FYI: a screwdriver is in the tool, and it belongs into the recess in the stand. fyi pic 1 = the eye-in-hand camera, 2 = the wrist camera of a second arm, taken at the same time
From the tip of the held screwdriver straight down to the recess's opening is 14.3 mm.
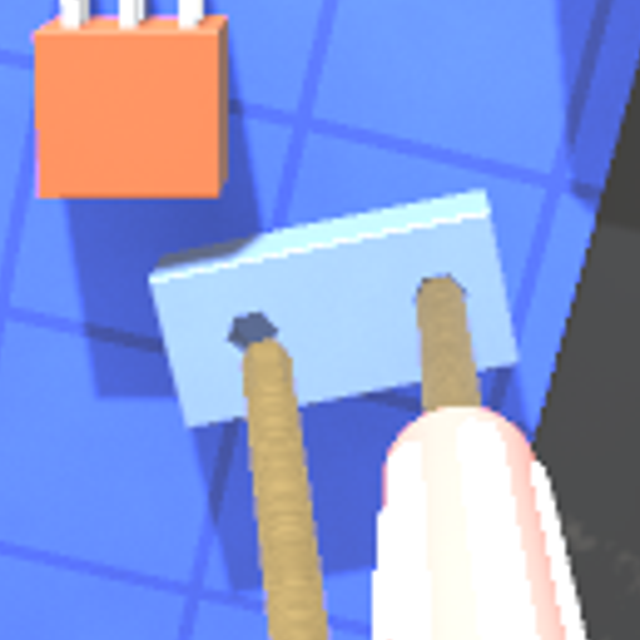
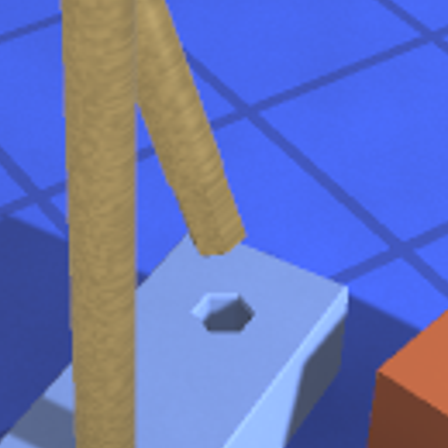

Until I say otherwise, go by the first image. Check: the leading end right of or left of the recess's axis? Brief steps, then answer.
Leading end at (265, 357), recess at (253, 336)
Gap along the axis ≈ 14.3 mm
Pushed straight in, it lands at (271, 328)
Its miss has a component of 16.4 px right
Scale that way ≈ 7.15 px/mm
Offset = 16.4 / 7.15 = 2.3 mm
=> Right
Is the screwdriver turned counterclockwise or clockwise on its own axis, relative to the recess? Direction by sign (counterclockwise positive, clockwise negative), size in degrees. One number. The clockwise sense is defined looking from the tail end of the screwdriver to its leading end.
-10
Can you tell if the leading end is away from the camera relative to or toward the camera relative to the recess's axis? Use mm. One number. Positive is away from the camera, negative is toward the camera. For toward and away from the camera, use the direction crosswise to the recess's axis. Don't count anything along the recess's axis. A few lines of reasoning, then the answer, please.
The first image: leading end at (265, 357), recess at (253, 336)
The second image: leading end at (220, 241), recess at (223, 312)
Let g be the gap along the axis, d the offset away from the first image's camera, and s the offset to the right in the first image
s ≈ 2.3 mm
In the first image it looks 2.2 mm out along the axis: 0.28 g + 0.96 d - 0.01 s = 2.2
In the second image it looks 8.2 mm out along the axis: 0.71 g + 0.56 d - 0.42 s = 8.2
Solving: g = 14.4 mm, d = -1.9 mm
=> -1.9
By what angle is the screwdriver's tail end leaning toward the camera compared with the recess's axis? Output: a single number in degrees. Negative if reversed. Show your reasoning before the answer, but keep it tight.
If it were straight, the screwdriver would be seen about 17° from end-on
It's seen about 35° from end-on
Its tail end leans 35 - 17 = 18° away from the camera, so its leading end points toward the camera
=> -18
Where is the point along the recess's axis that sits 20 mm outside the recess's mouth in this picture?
(243, 378)
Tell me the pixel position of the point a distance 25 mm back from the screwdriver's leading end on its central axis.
(279, 474)
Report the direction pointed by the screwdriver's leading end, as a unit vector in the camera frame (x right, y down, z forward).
[-0.11, -0.66, 0.75]
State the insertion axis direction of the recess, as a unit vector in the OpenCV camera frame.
[0.00, -0.38, 0.93]
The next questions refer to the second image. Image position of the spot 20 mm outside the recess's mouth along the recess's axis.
(229, 189)
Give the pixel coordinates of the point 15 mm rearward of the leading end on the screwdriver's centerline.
(181, 136)
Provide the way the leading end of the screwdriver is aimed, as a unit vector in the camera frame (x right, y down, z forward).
[0.30, 0.82, 0.49]
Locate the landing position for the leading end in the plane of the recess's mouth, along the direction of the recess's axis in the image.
(216, 328)
